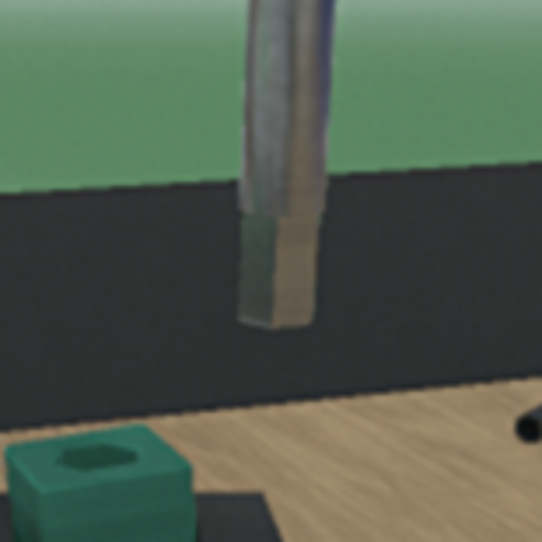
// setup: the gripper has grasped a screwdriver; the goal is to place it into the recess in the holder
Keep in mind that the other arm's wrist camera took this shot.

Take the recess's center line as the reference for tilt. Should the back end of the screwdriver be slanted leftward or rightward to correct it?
It should be slanted leftward.
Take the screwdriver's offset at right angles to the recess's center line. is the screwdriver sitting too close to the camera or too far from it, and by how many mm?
too far from the camera, 6.0 mm
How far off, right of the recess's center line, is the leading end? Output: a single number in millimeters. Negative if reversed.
16.5
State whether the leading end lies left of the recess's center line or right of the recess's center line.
right
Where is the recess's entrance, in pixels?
(95, 452)
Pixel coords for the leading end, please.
(276, 318)
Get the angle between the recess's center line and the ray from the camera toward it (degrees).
70.3°
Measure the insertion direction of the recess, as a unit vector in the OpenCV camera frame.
[0.07, 0.94, 0.33]
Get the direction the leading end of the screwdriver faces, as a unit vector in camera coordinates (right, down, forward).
[0.00, 0.94, 0.35]
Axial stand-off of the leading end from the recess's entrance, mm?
9.8 mm
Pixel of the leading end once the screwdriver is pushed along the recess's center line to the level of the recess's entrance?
(278, 423)
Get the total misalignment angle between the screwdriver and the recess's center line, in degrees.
3.9°
